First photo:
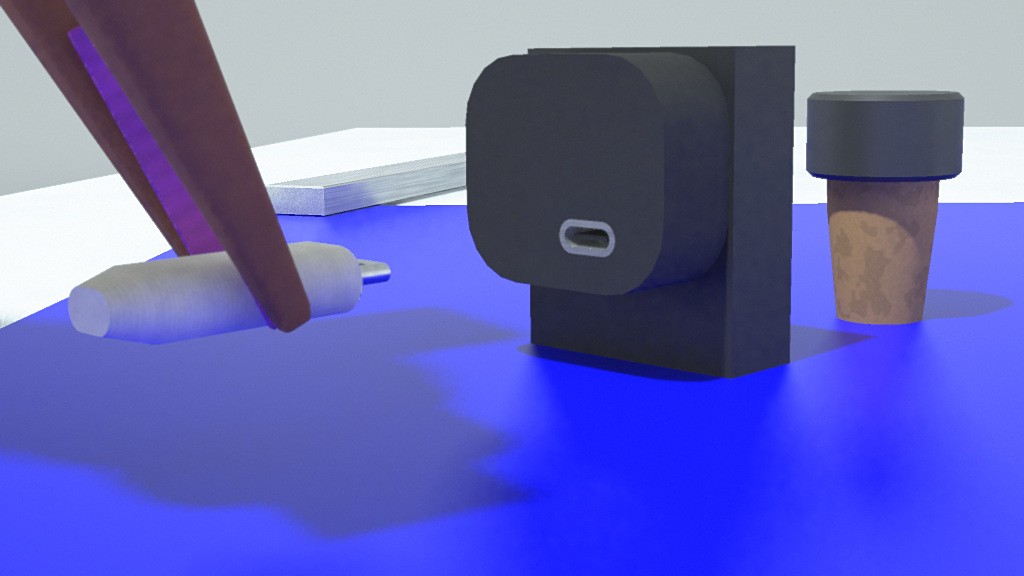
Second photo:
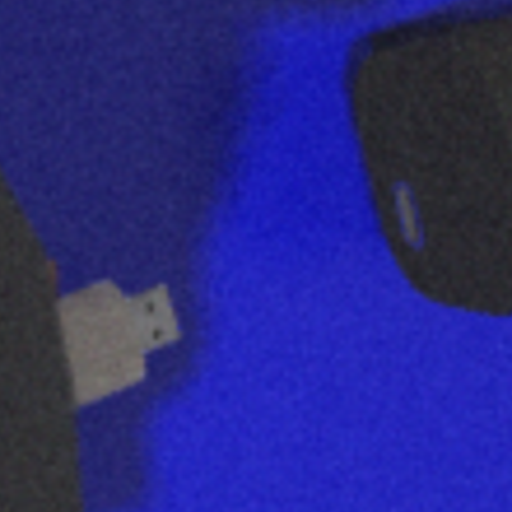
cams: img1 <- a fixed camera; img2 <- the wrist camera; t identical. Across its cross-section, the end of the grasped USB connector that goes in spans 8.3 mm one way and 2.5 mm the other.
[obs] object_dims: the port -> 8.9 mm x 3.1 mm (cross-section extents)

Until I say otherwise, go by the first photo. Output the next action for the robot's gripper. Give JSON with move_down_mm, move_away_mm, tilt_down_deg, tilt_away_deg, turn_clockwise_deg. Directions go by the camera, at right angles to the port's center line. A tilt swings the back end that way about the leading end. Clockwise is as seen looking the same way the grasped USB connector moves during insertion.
{"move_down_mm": 0.0, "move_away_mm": 0.0, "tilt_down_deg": 0, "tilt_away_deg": 0, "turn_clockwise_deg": 0}
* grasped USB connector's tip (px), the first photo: (370, 269)
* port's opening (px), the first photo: (586, 237)
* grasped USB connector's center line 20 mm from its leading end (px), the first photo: (242, 288)
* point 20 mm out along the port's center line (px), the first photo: (490, 252)
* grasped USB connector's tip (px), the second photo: (170, 311)
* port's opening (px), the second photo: (409, 214)
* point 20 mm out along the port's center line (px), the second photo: (301, 258)
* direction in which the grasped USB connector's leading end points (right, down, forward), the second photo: [0.85, -0.34, 0.39]
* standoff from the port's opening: 41.7 mm
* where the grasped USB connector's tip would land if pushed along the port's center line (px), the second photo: (409, 215)
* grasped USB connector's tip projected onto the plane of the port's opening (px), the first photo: (587, 238)
